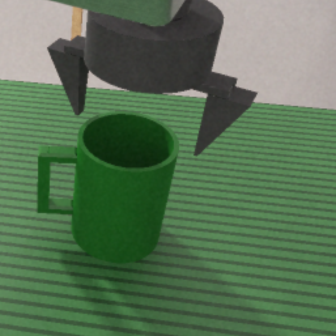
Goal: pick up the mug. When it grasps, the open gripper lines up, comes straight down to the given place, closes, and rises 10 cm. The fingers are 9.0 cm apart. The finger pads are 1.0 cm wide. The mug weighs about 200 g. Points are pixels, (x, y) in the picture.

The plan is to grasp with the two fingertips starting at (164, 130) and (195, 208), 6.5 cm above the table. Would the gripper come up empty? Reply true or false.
true
